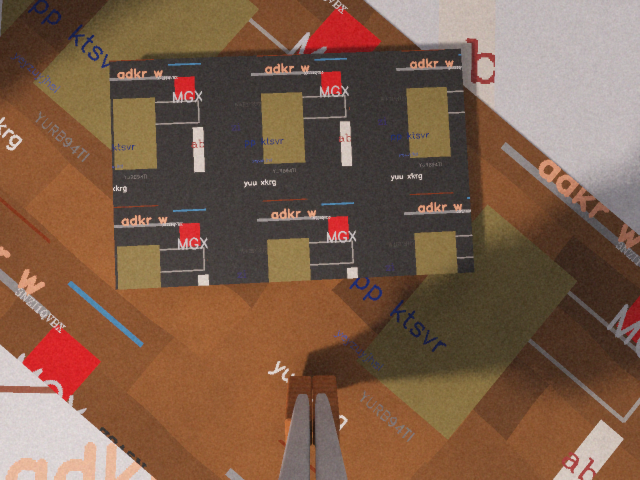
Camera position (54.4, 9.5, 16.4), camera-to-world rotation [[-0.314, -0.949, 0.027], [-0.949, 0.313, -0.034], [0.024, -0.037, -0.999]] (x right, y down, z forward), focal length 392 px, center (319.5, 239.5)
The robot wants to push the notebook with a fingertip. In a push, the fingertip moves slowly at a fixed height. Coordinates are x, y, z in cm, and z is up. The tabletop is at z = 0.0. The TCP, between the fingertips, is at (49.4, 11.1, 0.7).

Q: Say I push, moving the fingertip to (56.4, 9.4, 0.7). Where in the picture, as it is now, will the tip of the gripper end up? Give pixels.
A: (297, 206)

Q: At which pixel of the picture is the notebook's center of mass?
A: (292, 169)

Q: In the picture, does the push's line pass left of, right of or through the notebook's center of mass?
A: Through it

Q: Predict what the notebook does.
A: It slides along with almost no turn.
